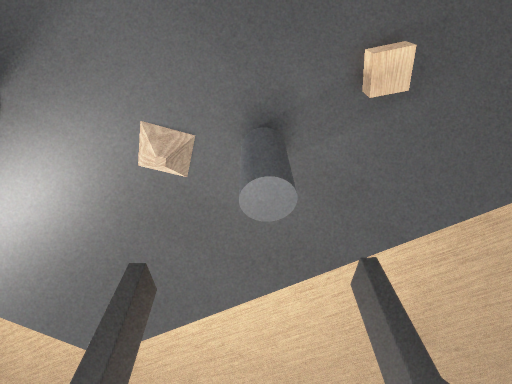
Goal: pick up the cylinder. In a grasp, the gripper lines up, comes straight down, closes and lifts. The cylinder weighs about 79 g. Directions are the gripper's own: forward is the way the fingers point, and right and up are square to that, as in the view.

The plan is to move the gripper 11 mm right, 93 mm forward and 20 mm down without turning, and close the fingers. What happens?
It's held firmly, and lifts cleanly.

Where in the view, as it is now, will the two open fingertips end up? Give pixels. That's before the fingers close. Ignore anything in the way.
(209, 184) and (323, 182)

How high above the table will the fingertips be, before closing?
47 mm

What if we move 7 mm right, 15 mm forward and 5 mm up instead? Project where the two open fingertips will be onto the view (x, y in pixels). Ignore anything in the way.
(173, 241) and (360, 236)

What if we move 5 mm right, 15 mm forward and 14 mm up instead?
(164, 228) and (361, 224)
